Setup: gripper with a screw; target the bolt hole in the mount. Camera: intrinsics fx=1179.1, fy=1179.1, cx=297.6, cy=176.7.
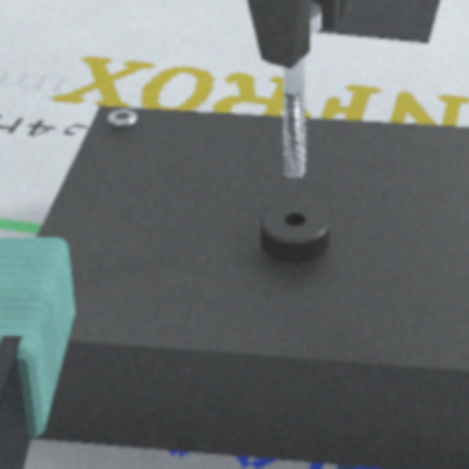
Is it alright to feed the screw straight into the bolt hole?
Yes. It's lined up and straight, so push it straight in.

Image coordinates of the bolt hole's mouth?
(295,219)

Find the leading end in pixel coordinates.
(294,172)

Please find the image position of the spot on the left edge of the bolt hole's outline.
(283,219)

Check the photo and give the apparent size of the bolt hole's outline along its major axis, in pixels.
22 px

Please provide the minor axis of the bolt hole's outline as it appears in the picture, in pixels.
13 px

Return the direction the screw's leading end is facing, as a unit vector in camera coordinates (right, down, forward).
[0.00, 0.82, 0.57]

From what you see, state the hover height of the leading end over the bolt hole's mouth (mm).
8 mm

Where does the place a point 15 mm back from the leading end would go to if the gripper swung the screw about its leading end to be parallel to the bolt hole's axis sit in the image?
(294,81)

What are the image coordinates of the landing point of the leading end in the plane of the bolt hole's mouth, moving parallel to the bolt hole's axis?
(294,219)
